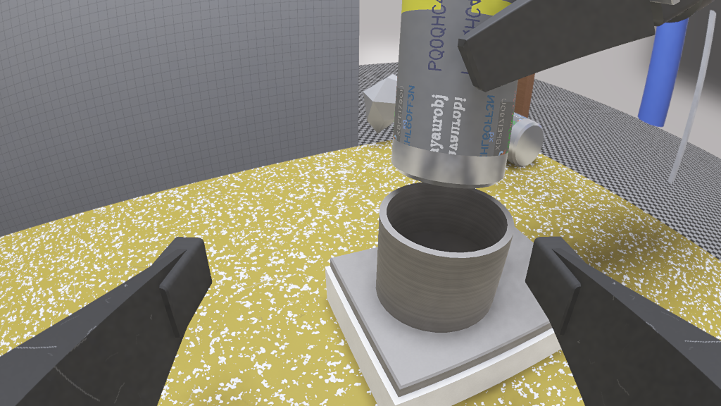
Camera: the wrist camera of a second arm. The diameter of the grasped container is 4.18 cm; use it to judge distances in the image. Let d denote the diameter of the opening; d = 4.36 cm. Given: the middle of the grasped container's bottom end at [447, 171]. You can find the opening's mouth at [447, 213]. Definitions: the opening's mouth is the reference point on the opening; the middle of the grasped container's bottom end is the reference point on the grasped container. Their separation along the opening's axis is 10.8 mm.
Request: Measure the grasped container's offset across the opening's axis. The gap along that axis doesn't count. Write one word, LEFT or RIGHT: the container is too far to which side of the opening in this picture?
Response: LEFT
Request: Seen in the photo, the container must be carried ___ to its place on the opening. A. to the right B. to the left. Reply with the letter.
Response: A
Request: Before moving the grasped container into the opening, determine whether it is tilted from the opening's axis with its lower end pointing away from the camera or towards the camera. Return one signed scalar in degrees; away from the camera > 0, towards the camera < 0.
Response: -10.4
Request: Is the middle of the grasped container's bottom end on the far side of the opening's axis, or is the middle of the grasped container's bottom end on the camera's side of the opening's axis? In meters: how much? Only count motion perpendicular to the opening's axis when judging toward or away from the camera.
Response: Far side, 0.0118 m
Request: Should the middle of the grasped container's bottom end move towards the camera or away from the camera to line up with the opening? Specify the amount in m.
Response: Towards, 0.0118 m
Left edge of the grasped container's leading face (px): [397, 164]
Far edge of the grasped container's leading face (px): [449, 159]
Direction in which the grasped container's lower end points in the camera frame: [-0.05, 0.93, 0.36]
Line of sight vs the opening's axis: 58.0 degrees
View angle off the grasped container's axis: 74.7 degrees
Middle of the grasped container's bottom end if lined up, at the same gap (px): [451, 187]
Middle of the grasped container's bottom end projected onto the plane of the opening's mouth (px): [443, 196]
